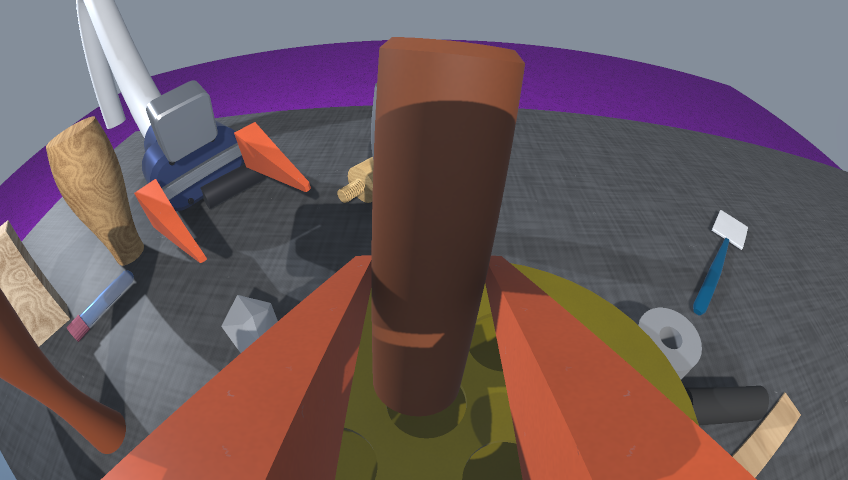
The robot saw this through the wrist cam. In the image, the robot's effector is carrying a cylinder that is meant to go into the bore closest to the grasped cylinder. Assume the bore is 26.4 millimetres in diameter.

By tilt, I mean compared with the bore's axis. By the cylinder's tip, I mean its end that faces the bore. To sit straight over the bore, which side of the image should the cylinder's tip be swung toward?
Right
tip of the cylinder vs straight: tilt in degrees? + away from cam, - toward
-10.7°
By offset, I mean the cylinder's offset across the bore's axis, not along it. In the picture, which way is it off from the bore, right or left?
left
